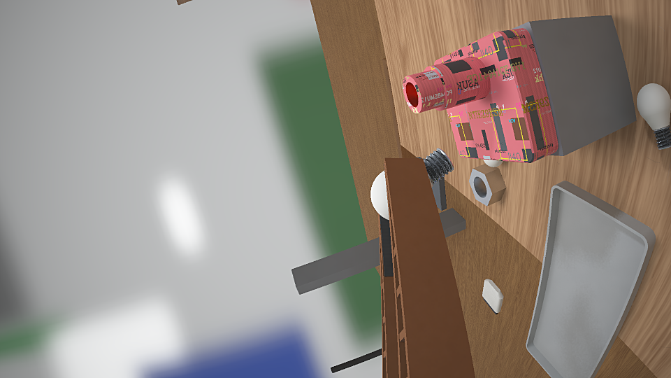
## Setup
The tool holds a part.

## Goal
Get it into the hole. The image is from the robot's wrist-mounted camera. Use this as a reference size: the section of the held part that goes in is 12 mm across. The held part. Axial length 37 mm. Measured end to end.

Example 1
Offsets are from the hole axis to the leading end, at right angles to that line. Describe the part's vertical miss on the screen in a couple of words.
Too far down

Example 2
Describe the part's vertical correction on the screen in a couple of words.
Move it up

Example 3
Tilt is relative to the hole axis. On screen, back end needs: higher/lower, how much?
Higher, 17°

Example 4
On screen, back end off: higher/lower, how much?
Lower, 17°

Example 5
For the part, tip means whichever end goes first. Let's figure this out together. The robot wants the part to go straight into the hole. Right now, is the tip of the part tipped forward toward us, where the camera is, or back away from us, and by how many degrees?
Forward toward us, 10 degrees.

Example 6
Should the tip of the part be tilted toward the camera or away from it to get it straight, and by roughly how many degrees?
Away from the camera, 10°

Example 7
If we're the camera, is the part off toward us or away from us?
toward us

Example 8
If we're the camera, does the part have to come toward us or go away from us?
away from us

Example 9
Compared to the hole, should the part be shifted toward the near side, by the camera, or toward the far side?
Toward the far side, 21.1 mm.
